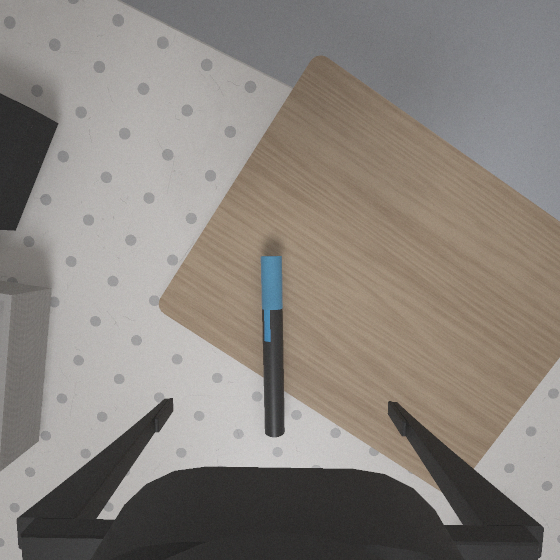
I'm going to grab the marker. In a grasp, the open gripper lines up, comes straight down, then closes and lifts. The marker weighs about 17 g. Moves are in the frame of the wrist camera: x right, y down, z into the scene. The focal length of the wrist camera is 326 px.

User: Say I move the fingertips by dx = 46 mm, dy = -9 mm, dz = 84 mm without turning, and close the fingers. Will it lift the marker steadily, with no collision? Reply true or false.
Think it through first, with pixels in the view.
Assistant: Open fingertips: (269, 350) and (411, 352)
Their height above the table: 11 mm
Way in: a finger hits the marker at (268, 348).
Answer: false

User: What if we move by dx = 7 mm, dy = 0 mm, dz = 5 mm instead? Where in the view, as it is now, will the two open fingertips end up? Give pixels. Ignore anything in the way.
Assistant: (189, 400) and (397, 403)

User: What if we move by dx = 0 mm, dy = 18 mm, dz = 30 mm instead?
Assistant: (190, 415) and (370, 418)

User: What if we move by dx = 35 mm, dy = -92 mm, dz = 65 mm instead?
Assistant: (252, 239) and (406, 241)

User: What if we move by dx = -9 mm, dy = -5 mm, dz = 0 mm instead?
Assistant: (155, 394) and (369, 397)
